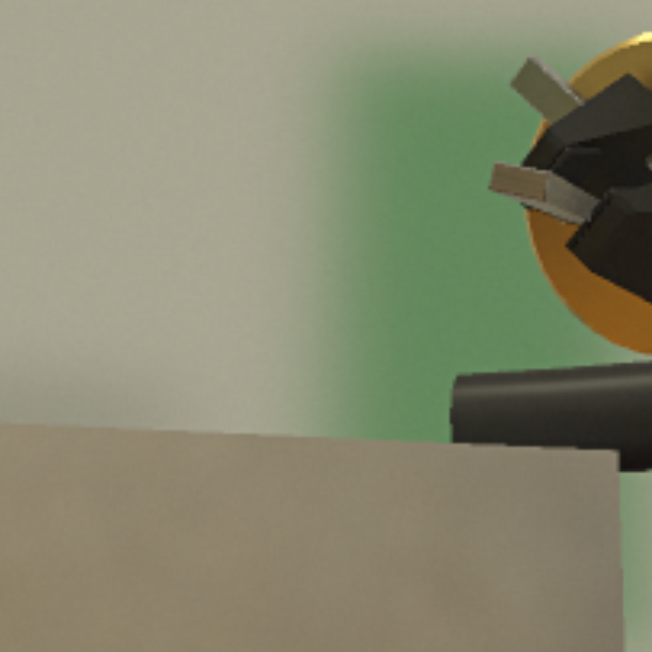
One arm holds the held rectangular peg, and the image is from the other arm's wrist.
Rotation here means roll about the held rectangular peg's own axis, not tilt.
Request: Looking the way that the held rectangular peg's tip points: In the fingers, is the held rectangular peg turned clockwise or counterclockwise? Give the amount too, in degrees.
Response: clockwise, 30°

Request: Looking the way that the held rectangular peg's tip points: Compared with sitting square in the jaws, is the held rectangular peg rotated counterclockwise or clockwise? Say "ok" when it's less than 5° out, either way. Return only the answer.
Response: clockwise

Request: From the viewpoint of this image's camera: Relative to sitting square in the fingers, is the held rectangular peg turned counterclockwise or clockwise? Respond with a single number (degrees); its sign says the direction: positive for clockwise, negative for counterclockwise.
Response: -30
